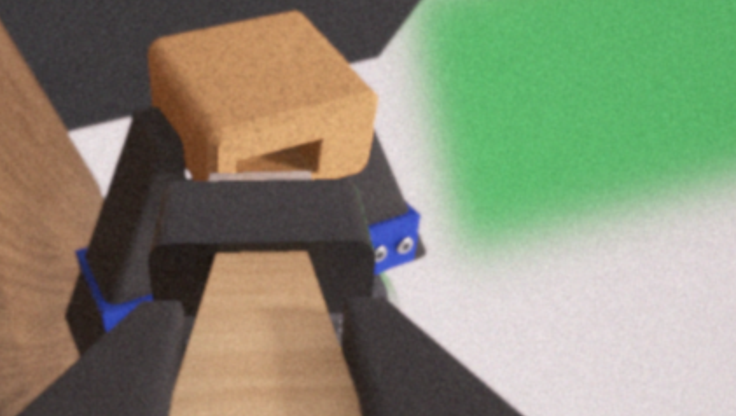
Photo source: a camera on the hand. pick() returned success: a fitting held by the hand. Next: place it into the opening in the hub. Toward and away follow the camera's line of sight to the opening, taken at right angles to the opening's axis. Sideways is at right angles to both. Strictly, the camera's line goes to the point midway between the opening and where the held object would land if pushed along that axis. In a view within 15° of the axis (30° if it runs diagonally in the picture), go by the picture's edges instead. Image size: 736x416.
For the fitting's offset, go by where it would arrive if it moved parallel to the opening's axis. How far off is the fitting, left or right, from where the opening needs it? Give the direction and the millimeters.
5.2 mm left

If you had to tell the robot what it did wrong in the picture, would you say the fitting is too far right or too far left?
I'd say it's too far left.

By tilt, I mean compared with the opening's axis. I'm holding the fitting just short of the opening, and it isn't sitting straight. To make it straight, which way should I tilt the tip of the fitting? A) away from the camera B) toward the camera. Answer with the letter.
B

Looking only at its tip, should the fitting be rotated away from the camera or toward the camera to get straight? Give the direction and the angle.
Toward the camera, 26°

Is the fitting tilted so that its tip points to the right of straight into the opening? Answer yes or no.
yes

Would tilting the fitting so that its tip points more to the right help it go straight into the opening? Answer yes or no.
no

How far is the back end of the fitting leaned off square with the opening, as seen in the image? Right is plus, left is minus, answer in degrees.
-14°

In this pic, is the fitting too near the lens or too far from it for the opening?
Too near

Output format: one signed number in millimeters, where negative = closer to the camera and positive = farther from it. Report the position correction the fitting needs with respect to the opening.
8.0

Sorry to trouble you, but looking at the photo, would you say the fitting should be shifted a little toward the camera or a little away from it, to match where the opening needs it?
away
